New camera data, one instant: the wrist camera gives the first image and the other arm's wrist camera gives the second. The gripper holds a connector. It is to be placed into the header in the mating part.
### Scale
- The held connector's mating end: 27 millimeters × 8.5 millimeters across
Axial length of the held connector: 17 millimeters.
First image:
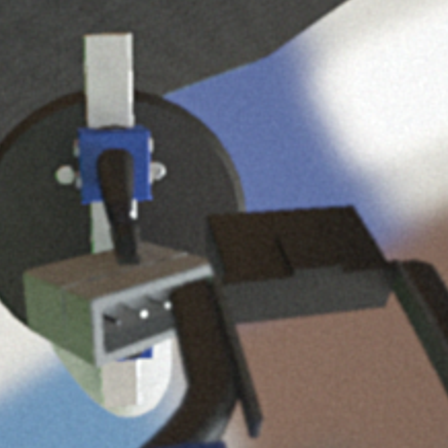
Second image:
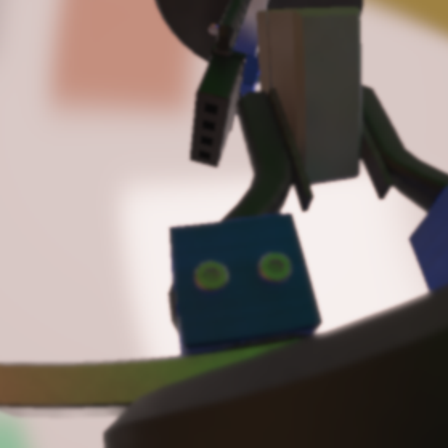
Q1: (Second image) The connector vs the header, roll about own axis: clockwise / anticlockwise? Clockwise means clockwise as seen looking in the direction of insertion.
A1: Anticlockwise
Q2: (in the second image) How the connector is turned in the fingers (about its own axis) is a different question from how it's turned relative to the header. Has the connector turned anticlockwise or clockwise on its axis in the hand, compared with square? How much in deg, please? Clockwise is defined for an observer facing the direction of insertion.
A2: 0.0 degrees
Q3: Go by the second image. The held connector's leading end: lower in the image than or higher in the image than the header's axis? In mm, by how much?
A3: Lower, 15.5 mm
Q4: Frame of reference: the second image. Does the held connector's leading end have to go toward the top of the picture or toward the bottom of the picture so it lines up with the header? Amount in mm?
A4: Up, 15.5 mm
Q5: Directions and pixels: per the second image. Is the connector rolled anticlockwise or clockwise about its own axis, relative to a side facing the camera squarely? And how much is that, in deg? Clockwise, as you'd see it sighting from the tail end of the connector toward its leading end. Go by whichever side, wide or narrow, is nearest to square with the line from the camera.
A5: Clockwise, 8.1 degrees
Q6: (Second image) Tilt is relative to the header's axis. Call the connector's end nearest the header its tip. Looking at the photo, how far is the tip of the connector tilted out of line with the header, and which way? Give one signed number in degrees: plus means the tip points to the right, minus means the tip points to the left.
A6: -22.5°
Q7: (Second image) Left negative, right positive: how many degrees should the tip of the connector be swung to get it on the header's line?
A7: 22.5°
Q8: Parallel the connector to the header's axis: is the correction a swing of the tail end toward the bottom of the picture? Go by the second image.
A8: Yes
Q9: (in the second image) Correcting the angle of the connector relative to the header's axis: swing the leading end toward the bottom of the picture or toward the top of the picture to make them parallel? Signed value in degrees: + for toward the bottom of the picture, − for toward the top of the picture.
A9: -32.2
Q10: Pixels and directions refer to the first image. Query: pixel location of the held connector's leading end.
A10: (280, 227)
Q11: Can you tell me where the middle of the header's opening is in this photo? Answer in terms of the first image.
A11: (161, 311)
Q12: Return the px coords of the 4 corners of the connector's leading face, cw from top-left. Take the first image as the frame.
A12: (206, 213), (355, 203), (345, 240), (204, 252)
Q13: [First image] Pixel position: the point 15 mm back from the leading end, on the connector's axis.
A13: (308, 286)
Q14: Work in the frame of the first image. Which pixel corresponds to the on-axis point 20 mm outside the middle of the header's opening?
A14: (245, 344)
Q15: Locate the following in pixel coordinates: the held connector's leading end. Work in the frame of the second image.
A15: (207, 133)
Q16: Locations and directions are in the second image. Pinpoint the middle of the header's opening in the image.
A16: (287, 80)
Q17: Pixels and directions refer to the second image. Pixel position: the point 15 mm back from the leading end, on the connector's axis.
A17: (221, 94)
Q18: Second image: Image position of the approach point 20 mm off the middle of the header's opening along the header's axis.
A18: (262, 70)
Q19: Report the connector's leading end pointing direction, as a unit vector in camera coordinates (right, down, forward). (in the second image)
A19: [-0.31, 0.69, -0.66]
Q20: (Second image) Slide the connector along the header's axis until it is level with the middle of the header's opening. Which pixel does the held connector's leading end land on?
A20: (219, 150)
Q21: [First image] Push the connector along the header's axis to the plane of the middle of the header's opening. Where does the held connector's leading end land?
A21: (215, 213)
